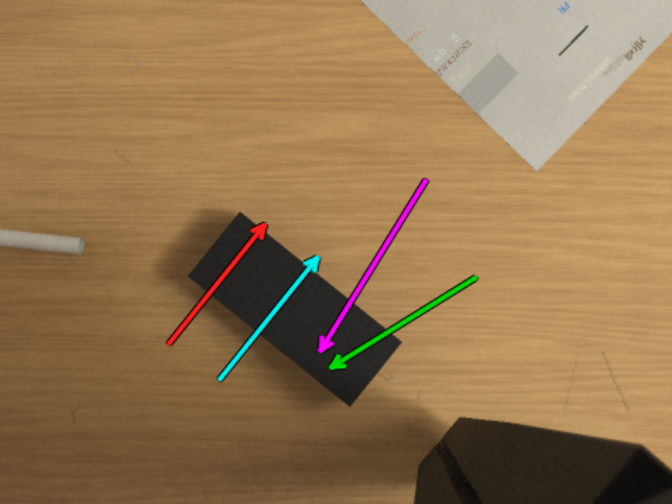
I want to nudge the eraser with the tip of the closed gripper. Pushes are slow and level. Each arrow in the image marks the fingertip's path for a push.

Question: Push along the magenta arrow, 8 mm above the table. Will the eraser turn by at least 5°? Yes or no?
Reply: Yes
